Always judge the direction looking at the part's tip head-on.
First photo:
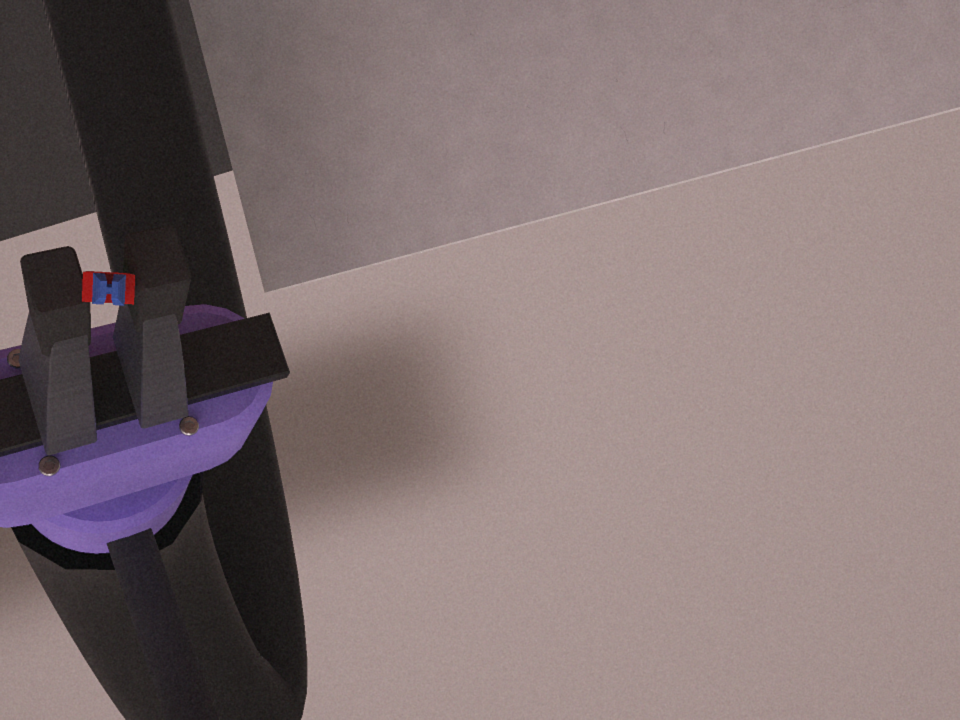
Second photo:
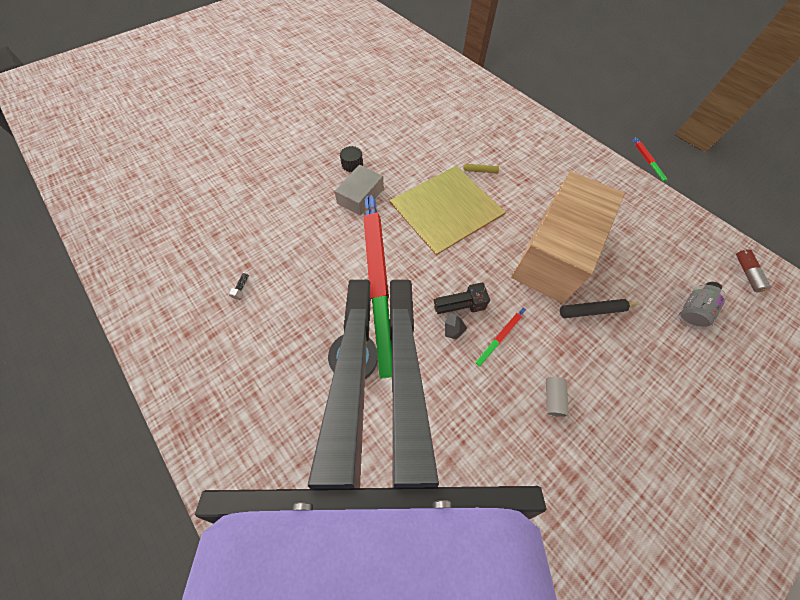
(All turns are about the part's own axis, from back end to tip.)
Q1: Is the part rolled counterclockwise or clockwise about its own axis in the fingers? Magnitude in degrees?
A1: 16.7° clockwise
